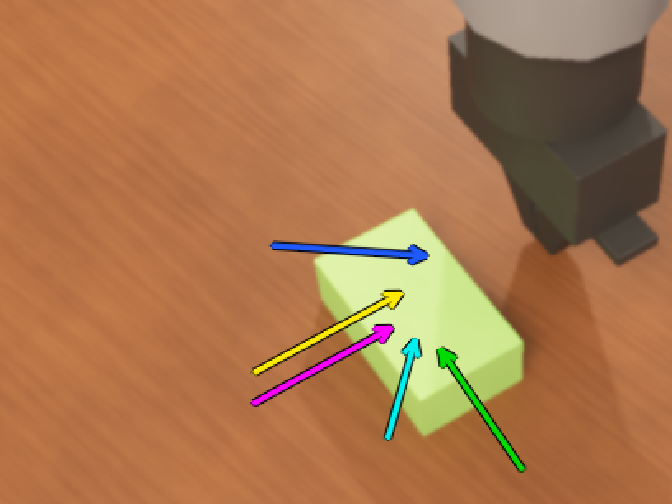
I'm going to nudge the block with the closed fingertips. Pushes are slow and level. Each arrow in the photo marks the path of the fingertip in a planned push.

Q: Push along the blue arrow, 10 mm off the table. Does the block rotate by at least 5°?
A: Yes
